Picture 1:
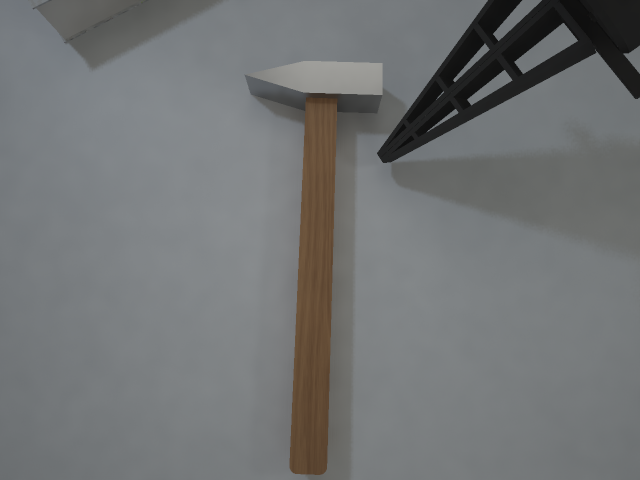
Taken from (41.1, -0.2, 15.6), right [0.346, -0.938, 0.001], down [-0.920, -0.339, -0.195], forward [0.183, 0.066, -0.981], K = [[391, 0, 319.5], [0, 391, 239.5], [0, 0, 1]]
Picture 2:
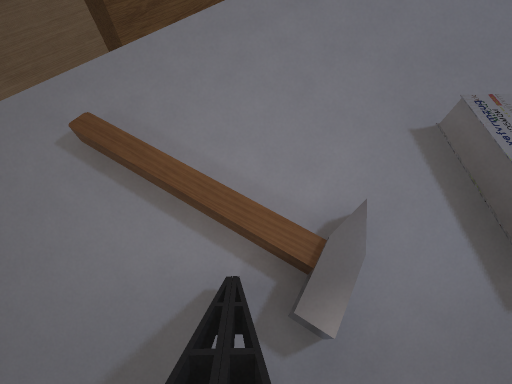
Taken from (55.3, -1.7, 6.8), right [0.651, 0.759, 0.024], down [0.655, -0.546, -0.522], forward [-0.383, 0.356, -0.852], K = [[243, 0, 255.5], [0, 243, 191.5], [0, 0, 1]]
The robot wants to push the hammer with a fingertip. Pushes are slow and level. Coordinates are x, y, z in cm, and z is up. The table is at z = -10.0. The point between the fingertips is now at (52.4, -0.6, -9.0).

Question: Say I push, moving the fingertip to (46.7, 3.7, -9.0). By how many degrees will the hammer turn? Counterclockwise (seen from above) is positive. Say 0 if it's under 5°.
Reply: -19

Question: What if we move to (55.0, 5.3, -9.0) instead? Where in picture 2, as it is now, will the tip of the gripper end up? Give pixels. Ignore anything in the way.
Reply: (328, 254)

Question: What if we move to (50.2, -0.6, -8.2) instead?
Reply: (210, 253)
